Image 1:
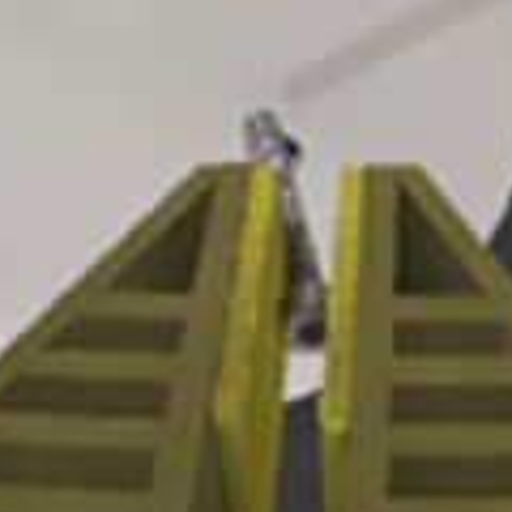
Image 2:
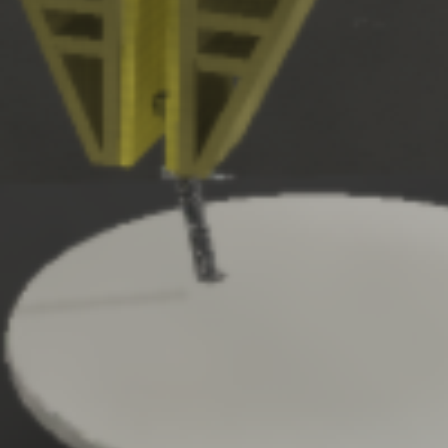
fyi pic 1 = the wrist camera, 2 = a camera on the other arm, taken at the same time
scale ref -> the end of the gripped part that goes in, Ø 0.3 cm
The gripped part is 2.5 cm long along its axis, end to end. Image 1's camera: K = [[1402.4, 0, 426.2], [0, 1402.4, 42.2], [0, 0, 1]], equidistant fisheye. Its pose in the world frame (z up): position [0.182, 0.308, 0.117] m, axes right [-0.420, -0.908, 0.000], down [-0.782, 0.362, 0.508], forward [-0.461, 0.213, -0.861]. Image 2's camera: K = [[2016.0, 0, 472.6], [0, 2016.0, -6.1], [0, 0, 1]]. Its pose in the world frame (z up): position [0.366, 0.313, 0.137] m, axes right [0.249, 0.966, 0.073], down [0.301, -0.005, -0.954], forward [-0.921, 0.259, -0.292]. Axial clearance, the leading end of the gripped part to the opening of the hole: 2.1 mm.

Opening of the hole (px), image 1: (278, 155)
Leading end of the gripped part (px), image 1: (260, 125)
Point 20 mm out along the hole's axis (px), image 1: (254, 316)
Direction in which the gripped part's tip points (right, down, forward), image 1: [-0.24, -0.50, 0.83]
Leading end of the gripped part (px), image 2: (207, 276)
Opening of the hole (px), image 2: (209, 276)
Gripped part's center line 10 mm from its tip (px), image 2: (192, 203)
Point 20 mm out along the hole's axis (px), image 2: (215, 132)
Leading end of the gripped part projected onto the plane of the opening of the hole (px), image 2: (206, 291)
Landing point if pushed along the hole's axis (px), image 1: (262, 110)
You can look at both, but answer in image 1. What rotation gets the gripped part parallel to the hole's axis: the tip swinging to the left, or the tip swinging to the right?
Right
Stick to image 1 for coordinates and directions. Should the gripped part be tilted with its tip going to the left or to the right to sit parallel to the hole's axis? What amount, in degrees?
Right, 13.7°
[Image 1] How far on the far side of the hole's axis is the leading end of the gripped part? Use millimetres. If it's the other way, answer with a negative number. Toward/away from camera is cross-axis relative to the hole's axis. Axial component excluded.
-4.1
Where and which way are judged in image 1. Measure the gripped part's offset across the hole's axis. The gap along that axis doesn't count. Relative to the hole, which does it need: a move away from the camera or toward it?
away
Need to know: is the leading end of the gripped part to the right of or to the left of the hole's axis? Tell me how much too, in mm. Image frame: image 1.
Left, 1.8 mm
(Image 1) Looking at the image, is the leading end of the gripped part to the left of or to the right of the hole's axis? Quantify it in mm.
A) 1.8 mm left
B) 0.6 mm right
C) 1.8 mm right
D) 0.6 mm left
A
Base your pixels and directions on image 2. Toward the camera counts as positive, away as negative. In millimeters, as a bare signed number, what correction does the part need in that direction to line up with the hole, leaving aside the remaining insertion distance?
-4.5
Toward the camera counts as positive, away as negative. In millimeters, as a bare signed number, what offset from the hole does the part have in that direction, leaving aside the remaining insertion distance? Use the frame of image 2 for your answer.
4.5
